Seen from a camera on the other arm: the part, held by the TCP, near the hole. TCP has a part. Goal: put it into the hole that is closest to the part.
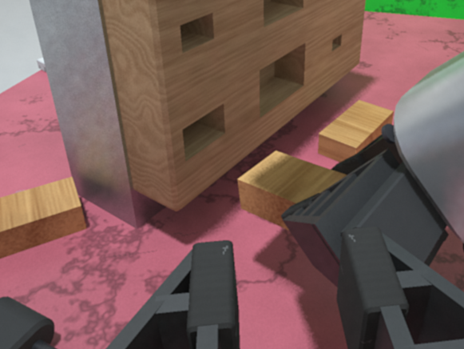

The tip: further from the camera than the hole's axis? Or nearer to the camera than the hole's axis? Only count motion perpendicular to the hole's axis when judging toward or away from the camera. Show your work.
Tip at (258, 178), hole at (205, 131)
Gap along the axis ≈ 26.6 mm
Pushed straight in, it lands at (206, 156)
Its miss has a component of 11.0 px further from the camera
Scale that way ≈ 1.39 px/mm
Offset = 11.0 / 1.39 = 7.9 mm
Answer: further

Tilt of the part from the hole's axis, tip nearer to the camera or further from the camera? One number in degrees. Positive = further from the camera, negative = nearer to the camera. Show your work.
If it were straight, the part would be seen about 63° from end-on
It's seen about 56° from end-on
Its tail end leans 63 - 56 = 7° nearer to the camera, so its tip points further from the camera
Answer: 7
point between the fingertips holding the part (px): (327, 211)
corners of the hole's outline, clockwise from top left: (182, 129), (223, 103), (225, 133), (185, 161)
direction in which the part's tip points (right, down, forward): [-0.80, -0.19, 0.57]
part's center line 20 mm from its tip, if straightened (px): (302, 197)
